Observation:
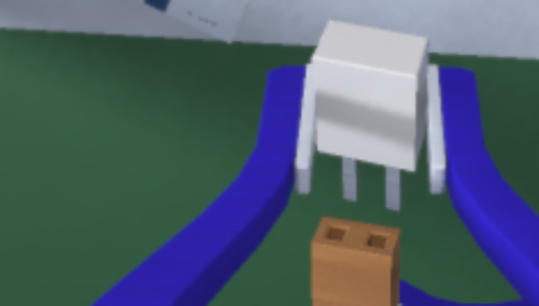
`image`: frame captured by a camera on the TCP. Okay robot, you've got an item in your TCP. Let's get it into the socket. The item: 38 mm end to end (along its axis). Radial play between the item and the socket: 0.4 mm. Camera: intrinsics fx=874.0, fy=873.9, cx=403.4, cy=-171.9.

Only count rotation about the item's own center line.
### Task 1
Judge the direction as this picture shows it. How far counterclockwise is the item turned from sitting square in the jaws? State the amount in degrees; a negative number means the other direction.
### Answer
-15
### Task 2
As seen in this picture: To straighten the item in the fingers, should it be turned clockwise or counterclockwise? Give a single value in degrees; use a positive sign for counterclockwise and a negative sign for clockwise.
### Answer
+15
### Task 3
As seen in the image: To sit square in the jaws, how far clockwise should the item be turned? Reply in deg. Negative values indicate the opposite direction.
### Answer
-15
